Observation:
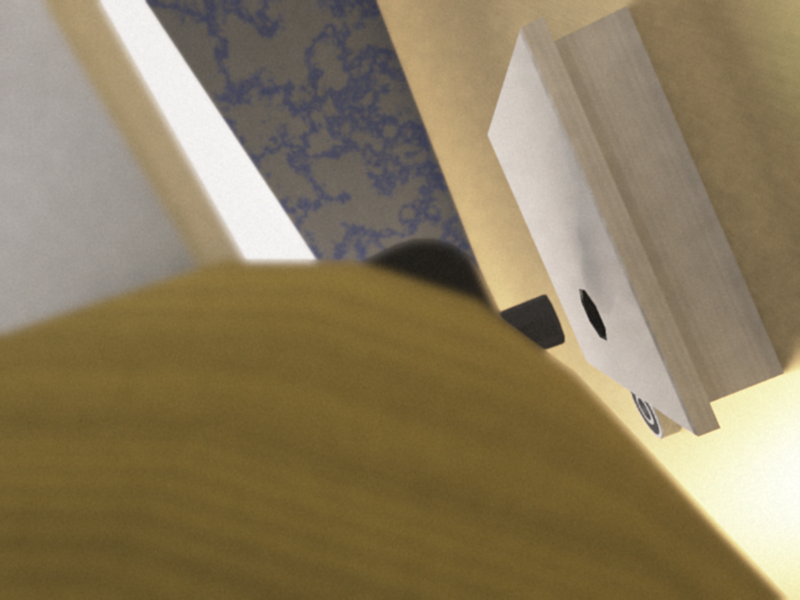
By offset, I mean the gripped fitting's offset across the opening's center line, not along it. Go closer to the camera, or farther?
Farther.
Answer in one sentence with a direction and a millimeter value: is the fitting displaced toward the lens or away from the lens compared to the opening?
It is displaced 2.4 mm toward the lens.
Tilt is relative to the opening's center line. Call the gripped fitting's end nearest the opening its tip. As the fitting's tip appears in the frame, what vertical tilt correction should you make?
Tip tilted up
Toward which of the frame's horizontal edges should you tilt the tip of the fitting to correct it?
Toward the top edge
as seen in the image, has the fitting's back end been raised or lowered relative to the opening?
it's been raised.
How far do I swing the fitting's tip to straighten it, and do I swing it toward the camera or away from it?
13.8°, away from the camera
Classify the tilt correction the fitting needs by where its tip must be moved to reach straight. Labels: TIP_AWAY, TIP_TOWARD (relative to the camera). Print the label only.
TIP_AWAY
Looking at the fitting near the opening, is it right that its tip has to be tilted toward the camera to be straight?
No
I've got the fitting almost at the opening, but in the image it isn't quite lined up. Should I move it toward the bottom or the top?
bottom
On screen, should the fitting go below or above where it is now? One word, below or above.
below
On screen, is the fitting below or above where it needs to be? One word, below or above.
above
